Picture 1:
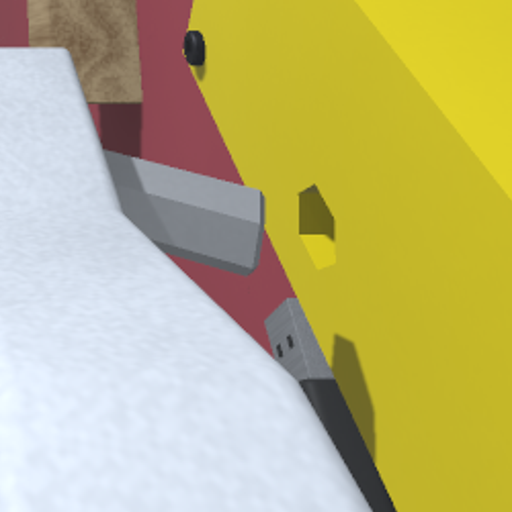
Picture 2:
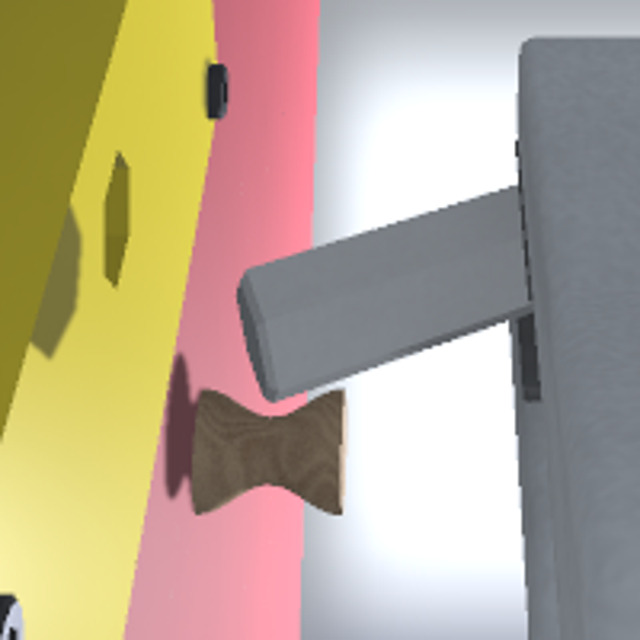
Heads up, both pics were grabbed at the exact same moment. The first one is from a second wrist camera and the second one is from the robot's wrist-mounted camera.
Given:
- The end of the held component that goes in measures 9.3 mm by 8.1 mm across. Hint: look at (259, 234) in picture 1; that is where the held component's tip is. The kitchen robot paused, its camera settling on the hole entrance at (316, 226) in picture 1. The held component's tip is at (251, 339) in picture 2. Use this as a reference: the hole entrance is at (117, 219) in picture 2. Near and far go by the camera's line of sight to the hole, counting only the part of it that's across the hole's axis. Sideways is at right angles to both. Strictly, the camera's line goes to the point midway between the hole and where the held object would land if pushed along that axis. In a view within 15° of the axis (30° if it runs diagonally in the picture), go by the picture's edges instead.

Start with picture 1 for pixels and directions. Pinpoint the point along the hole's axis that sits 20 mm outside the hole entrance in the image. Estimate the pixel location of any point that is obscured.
(141, 226)
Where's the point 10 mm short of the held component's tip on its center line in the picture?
(161, 208)
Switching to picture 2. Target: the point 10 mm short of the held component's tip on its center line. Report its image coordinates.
(388, 293)
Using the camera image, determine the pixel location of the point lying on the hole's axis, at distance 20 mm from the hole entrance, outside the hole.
(402, 219)
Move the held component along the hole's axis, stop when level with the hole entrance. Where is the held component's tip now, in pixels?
(109, 339)
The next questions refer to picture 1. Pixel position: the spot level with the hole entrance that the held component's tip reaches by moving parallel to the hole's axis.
(350, 234)
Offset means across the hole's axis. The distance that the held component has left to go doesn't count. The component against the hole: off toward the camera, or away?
toward the camera
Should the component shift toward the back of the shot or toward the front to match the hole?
Toward the back
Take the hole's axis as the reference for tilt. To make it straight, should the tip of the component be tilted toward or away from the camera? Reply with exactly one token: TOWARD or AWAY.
AWAY
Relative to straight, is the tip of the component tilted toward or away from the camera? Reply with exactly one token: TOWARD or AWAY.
TOWARD
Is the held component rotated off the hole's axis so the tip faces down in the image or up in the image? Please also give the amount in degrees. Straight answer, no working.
16° down
